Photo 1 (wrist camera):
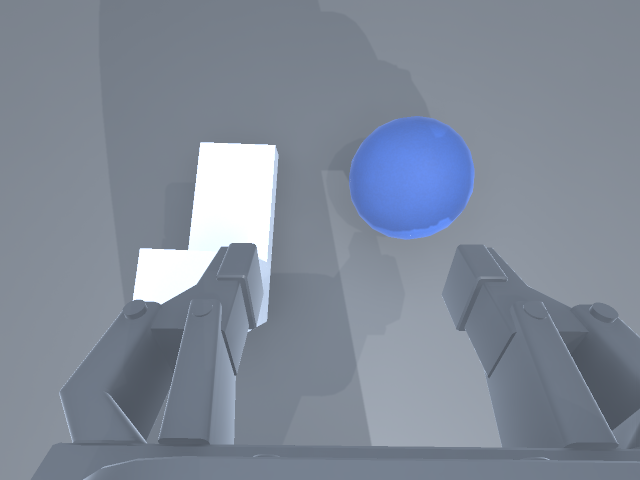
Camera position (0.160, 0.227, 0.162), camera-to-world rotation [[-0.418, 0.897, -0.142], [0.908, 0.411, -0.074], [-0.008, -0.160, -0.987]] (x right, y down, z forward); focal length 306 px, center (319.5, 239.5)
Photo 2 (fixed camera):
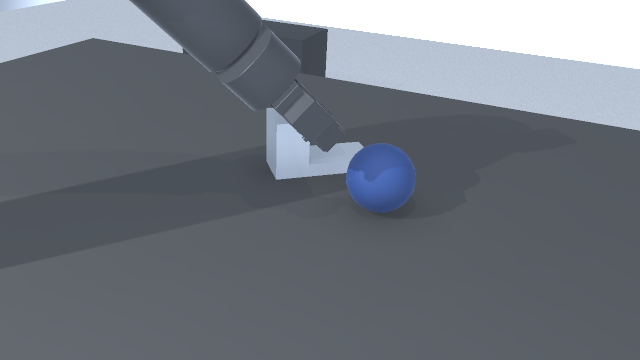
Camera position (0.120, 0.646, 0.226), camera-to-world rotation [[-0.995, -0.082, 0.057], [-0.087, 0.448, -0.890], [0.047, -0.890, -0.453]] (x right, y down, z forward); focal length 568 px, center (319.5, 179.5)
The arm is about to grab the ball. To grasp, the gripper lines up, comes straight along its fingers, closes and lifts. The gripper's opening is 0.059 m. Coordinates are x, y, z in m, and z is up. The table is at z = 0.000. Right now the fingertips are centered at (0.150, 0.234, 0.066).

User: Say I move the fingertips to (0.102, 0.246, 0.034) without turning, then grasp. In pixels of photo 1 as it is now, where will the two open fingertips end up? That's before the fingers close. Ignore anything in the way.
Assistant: (348, 185) and (483, 186)

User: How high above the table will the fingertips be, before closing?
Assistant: 0.034 m

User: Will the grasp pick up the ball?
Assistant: Yes.
